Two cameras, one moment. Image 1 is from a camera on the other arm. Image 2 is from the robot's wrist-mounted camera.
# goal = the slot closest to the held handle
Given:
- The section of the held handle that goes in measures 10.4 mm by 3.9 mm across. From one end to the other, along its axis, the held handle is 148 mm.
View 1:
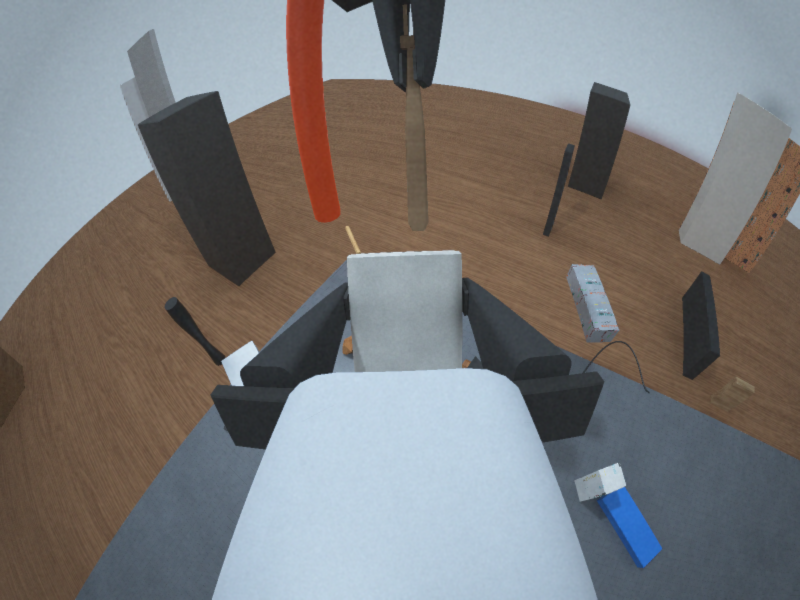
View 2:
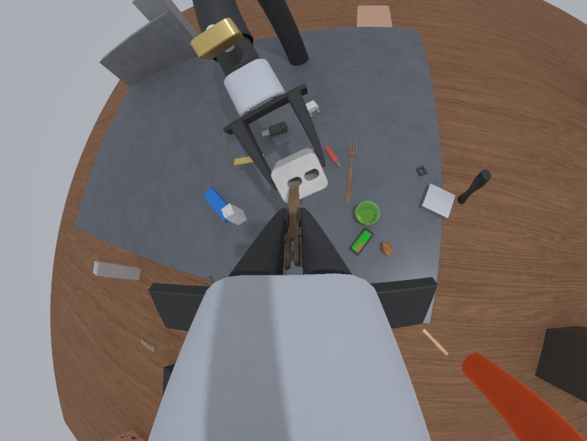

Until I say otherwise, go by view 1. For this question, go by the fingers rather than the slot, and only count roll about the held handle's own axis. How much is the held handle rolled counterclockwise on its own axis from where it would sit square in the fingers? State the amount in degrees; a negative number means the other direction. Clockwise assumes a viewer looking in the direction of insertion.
24
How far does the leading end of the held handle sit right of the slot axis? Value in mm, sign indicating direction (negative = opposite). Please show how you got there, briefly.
Leading end at (418, 230), slot at (418, 251)
Gap along the axis ≈ 10.9 mm
Pushed straight in, it lands at (419, 251)
Its miss has a component of 1.2 px right
Scale that way ≈ 1.93 px/mm
Offset = 1.2 / 1.93 = 0.6 mm
Answer: 0.6
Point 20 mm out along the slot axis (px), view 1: (416, 213)
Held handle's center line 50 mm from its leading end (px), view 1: (415, 139)
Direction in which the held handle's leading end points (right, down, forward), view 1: [0.03, 0.99, 0.17]
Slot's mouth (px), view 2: (294, 182)
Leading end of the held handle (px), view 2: (294, 185)
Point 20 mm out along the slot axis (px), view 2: (294, 187)
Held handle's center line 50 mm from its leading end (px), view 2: (293, 200)
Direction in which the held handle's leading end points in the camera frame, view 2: [-0.02, -0.41, 0.91]
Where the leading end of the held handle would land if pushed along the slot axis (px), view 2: (294, 182)
